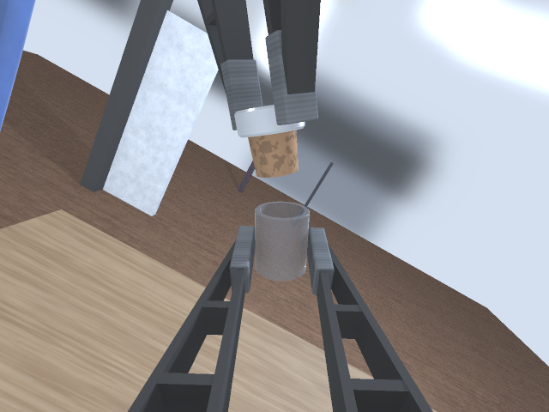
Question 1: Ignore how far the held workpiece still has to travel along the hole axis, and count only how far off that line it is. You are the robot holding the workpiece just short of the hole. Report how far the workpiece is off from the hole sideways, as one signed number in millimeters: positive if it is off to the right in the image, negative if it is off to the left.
-2.7 mm

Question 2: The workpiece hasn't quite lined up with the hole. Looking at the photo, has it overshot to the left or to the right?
It has overshot to the left.

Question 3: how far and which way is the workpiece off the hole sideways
2.7 mm left

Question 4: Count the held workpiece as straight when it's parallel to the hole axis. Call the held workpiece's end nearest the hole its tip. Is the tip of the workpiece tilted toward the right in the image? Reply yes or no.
yes

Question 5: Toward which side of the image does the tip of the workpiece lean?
Right

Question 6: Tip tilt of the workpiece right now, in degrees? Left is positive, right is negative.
-9°
